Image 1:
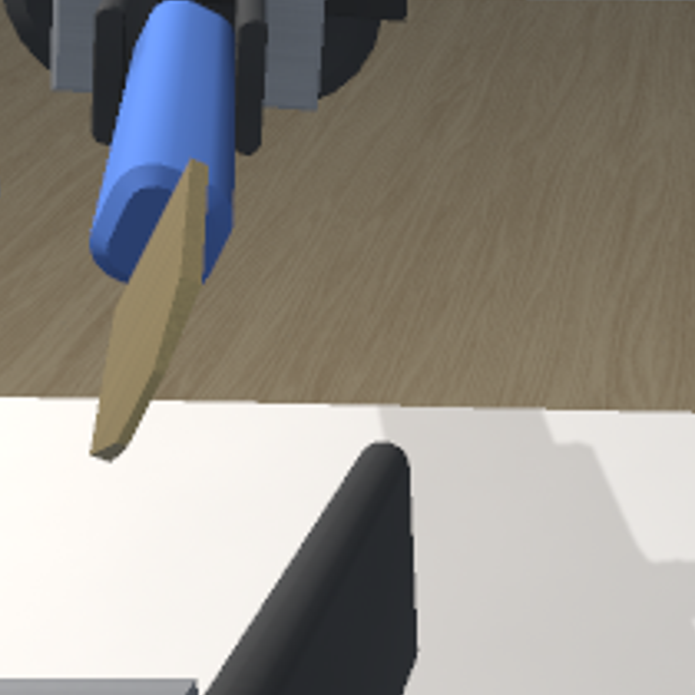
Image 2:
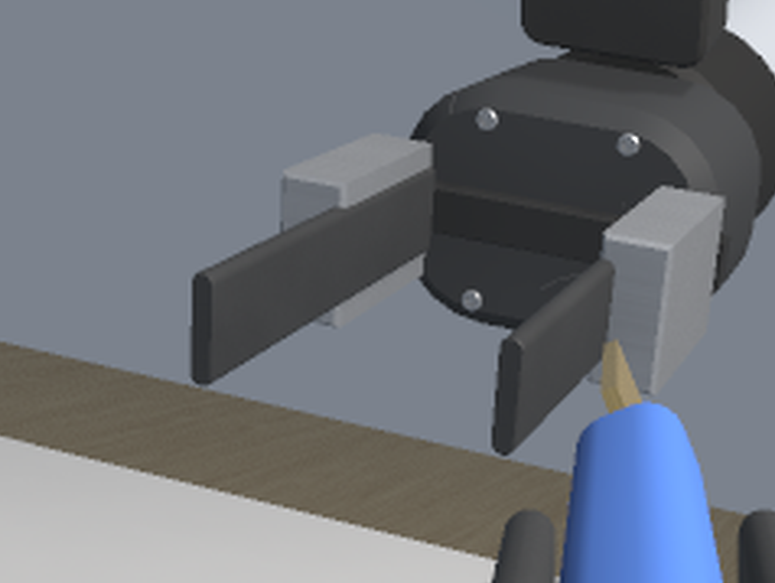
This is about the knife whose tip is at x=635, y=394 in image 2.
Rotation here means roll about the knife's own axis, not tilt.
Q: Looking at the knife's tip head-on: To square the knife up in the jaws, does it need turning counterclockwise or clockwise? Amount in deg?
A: 21.6 degrees counterclockwise
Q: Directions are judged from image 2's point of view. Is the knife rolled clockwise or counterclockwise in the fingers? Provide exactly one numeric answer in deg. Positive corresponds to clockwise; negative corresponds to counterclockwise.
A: -21.6
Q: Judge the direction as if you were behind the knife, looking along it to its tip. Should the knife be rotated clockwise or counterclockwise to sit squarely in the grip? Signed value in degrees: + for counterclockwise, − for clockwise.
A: -21.6
